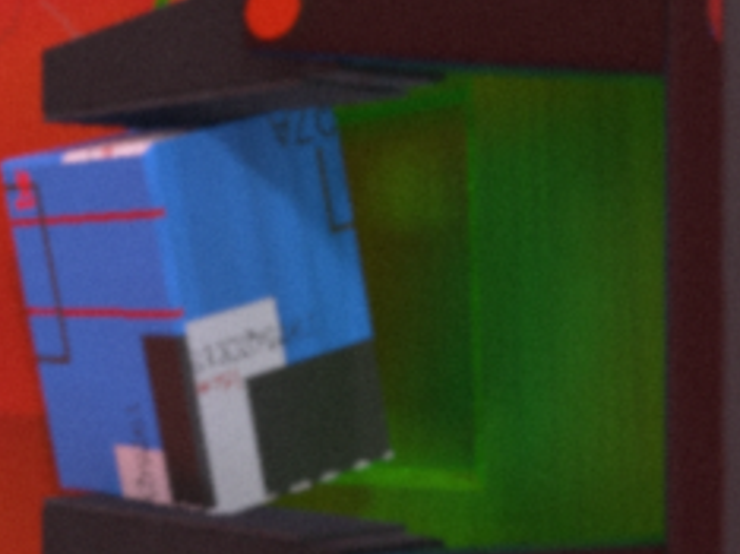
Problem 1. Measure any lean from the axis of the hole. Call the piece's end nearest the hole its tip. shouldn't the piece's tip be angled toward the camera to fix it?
no

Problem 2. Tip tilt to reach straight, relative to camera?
7° away from the camera.

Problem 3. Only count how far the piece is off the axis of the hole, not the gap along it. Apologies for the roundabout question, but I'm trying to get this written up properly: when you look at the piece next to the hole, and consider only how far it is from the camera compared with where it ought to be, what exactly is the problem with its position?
It's too close to the camera

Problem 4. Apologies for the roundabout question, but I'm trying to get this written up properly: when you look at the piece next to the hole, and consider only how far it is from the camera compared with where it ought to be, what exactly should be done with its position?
Move it farther from the camera

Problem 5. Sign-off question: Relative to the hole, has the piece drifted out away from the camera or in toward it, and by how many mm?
In toward the camera, 2 mm

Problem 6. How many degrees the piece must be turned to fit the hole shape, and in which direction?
3° counterclockwise

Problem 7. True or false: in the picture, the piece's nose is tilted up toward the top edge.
True

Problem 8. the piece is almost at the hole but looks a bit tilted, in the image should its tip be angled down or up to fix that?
its tip should be angled down.

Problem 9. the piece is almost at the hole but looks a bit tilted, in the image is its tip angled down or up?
its tip is angled up.
